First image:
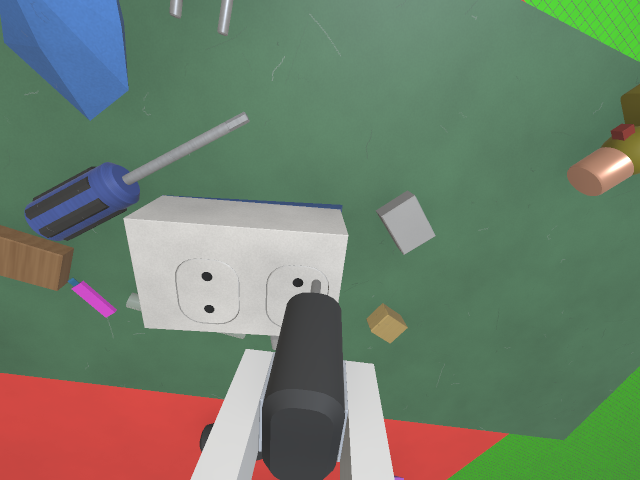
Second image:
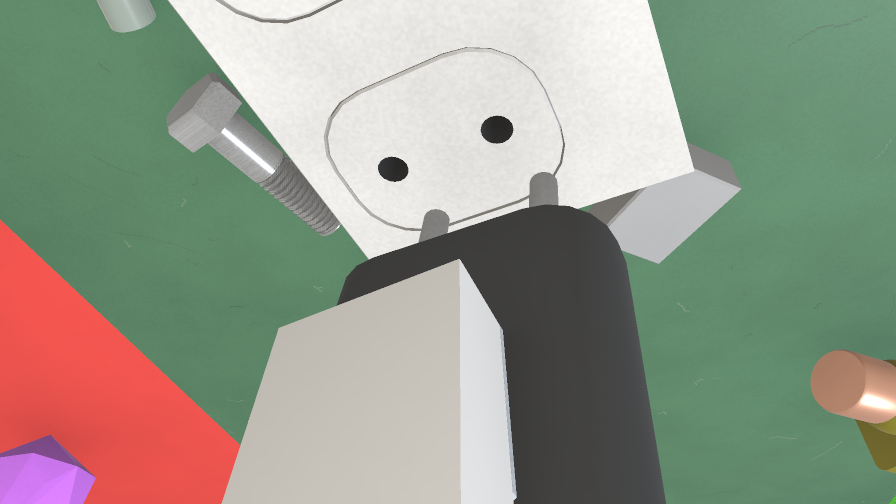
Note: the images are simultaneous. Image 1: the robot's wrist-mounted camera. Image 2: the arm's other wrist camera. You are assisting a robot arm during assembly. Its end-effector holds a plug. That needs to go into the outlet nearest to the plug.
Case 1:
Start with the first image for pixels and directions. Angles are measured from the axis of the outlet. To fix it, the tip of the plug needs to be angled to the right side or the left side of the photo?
It needs to be angled to the left side.
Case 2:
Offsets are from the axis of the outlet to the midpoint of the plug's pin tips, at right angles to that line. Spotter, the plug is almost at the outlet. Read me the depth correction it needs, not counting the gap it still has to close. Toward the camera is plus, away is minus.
-4 mm
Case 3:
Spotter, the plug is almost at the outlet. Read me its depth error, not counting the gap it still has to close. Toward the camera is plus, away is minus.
+4 mm
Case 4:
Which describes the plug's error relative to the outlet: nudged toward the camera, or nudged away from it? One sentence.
It's nudged toward the camera.
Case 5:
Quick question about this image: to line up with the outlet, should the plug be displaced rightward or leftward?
It should be displaced leftward.
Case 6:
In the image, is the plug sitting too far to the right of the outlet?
Yes
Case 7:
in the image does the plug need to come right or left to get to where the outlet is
left
